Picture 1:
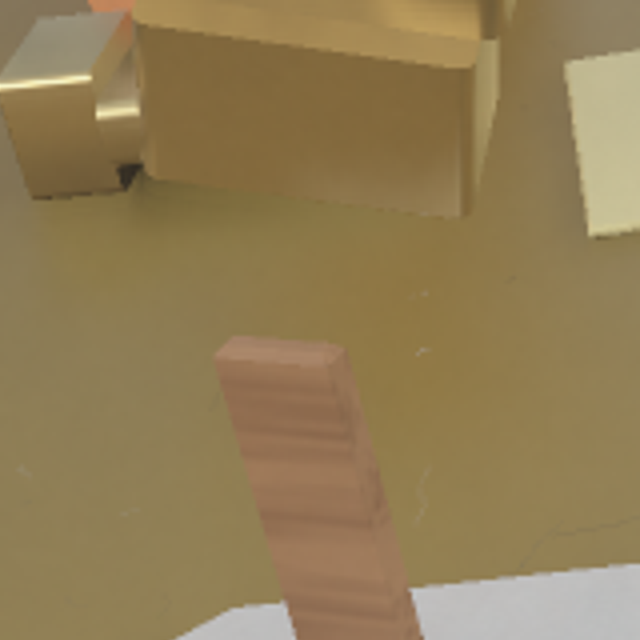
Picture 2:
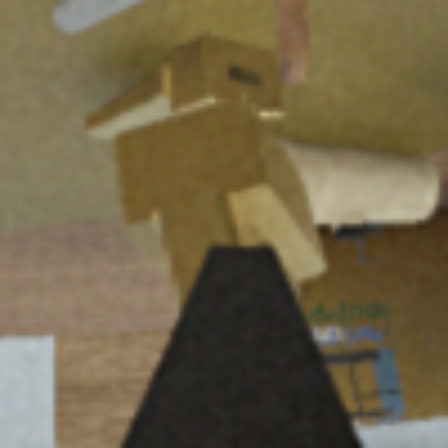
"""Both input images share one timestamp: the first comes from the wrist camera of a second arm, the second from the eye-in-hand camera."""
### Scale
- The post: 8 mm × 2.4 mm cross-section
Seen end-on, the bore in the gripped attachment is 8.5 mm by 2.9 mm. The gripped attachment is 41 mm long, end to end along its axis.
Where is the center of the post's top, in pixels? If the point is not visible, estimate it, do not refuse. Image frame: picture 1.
[276, 343]

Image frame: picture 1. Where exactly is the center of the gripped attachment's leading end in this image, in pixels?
[325, 136]

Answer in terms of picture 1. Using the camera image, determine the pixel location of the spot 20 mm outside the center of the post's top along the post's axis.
[185, 17]

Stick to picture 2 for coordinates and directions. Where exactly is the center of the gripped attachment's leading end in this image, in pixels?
[212, 161]

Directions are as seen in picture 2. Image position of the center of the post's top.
[295, 72]

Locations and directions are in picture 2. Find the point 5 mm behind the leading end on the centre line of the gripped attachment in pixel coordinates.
[220, 204]

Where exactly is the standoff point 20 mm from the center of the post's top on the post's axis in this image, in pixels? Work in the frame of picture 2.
[311, 263]

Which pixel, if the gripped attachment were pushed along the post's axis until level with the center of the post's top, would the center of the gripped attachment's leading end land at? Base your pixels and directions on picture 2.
[207, 72]

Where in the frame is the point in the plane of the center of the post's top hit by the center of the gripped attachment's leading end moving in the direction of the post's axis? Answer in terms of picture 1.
[362, 280]

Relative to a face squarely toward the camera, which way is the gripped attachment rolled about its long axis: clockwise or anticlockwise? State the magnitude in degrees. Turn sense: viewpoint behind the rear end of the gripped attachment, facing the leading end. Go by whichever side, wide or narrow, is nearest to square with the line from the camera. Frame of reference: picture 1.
10° clockwise

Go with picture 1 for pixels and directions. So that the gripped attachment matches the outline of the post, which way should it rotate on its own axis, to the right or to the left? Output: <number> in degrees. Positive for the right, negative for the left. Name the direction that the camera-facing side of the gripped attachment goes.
-20

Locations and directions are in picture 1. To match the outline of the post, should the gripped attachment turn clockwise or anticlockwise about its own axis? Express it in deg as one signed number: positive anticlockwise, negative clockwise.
-20

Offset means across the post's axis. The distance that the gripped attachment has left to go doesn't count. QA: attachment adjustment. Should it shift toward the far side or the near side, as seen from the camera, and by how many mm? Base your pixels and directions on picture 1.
Near side, 6.5 mm

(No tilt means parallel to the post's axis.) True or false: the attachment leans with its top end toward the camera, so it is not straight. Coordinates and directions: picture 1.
True

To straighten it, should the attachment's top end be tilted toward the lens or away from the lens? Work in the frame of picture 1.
Away from the lens, 15 degrees.

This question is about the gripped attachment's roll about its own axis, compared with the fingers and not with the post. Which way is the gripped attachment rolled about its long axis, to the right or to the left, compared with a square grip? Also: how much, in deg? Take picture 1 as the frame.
19° right

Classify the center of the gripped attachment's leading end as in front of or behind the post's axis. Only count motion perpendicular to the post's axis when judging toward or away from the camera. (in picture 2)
In front
